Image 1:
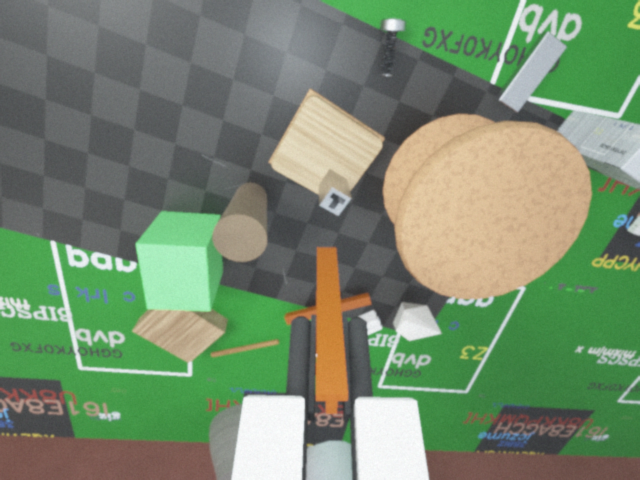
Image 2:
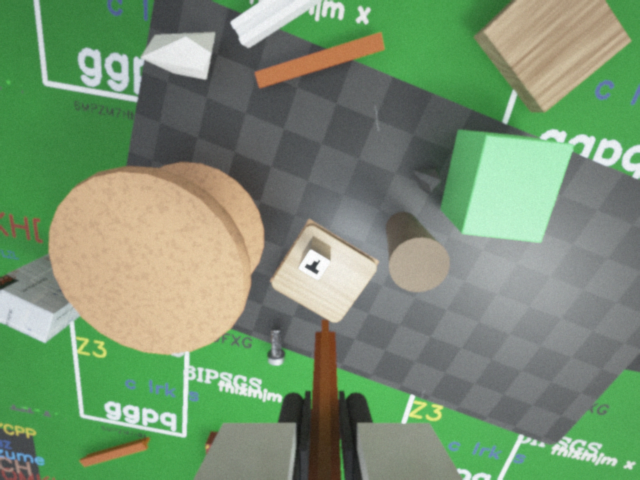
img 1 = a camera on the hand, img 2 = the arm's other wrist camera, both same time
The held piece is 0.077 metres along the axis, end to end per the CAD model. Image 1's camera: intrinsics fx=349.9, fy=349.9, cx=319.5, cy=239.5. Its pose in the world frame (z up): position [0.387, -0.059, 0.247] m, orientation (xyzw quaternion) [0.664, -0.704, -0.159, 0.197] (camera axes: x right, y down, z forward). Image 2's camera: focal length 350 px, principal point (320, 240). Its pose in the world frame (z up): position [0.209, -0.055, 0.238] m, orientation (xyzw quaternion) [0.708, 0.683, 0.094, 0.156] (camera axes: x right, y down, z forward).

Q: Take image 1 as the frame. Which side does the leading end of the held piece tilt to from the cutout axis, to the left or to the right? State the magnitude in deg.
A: Right, 1 degree
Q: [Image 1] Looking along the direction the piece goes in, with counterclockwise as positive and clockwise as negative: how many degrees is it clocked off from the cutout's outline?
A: 32°
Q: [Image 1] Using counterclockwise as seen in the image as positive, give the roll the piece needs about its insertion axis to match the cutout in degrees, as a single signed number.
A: -32
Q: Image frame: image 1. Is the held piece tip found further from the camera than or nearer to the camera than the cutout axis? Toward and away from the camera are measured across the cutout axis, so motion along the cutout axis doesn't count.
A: Nearer
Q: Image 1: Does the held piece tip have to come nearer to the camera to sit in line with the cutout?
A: No
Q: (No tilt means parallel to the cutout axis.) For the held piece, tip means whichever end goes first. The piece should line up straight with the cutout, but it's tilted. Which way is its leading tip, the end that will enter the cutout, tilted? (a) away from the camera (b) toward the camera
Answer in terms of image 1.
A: a
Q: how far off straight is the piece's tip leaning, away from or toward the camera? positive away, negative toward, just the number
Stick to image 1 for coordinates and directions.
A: +2°
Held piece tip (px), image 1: (326, 255)
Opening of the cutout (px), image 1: (335, 202)
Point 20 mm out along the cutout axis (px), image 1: (337, 217)
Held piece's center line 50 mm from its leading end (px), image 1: (329, 333)
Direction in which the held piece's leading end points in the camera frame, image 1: [0.00, -0.51, 0.86]
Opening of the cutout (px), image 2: (314, 265)
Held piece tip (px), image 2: (325, 328)
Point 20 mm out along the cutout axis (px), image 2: (312, 277)
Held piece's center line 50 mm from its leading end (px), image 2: (324, 418)
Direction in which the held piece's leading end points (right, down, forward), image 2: [0.02, -0.32, 0.95]
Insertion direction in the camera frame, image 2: [0.04, -0.28, 0.96]
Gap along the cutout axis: 65.3 mm
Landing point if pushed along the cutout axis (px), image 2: (327, 273)
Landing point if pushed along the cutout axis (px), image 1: (322, 194)
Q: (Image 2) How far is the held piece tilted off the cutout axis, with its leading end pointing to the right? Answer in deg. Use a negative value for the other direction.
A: -1
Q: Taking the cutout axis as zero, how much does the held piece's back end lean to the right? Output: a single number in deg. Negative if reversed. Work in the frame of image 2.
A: +1
